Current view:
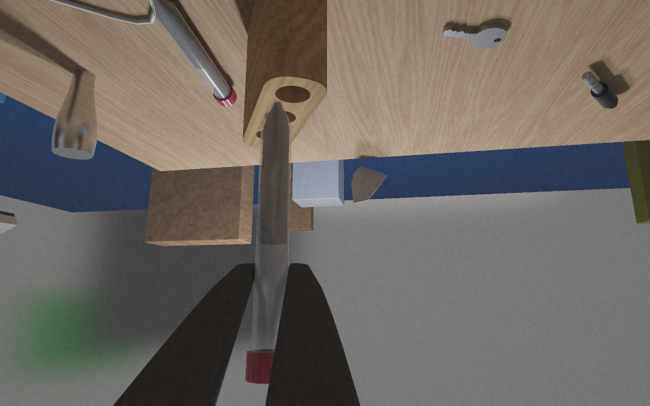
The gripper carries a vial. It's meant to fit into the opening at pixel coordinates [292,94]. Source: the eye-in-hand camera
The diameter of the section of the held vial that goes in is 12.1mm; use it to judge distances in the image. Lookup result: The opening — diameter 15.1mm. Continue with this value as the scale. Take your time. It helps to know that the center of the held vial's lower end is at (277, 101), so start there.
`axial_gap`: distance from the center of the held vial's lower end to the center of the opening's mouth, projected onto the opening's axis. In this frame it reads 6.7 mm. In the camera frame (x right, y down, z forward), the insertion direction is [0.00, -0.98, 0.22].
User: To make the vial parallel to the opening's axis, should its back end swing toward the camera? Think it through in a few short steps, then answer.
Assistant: Leading end at (277, 101)
50 mm back along its center line: (273, 221)
If it were straight, that would be at (273, 222)
The difference has a component of 0.8 px toward the camera
At about 0.46 px/mm, that's 0.8 / 0.46 = 1.7 mm
Its back end leans asin(1.7 / 50) = 2° that way, so its leading end points away from the camera
So: No

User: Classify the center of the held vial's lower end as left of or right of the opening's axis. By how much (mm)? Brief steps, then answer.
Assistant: Leading end at (277, 101), opening at (292, 94)
Gap along the axis ≈ 6.7 mm
Pushed straight in, it lands at (277, 86)
Its miss has a component of 15.1 px left
Scale that way ≈ 2.4 px/mm
Offset = 15.1 / 2.4 = 6.3 mm
So: Left, 6.3 mm

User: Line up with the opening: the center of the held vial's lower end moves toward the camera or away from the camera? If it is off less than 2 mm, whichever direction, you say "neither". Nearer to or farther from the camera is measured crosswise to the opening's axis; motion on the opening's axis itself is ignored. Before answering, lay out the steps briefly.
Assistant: Leading end at (277, 101), opening at (292, 94)
Gap along the axis ≈ 6.7 mm
Pushed straight in, it lands at (277, 86)
Its miss has a component of 7.3 px toward the camera
Scale that way ≈ 1.18 px/mm
Offset = 7.3 / 1.18 = 6.2 mm
So: Away
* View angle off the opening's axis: 62 degrees
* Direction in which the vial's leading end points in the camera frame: [0.00, -0.97, 0.25]
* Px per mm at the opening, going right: 2.3
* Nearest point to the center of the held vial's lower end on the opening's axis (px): (292, 109)
